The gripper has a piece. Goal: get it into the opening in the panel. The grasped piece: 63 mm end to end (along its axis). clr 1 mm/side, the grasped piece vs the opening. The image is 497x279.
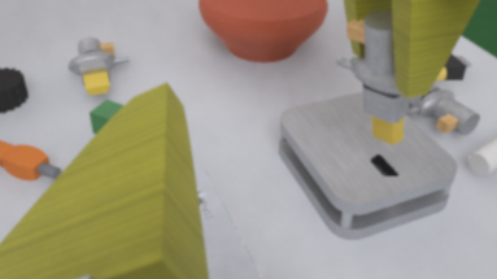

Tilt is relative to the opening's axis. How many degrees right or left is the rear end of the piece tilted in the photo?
8° left.

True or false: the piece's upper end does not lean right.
true

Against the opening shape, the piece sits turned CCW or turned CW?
CCW

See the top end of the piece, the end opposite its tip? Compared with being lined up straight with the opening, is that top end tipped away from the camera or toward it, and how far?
Toward the camera, 7 degrees.

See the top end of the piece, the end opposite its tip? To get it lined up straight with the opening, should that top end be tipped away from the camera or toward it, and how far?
Away from the camera, 7 degrees.

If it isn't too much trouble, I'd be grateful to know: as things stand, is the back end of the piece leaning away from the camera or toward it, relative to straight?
Toward

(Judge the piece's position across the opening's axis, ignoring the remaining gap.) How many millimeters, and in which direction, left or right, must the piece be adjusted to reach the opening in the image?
1.3 mm, right

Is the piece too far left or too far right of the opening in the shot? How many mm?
Left, 1.3 mm

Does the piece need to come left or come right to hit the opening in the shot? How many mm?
Right, 1.3 mm

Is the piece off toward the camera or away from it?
toward
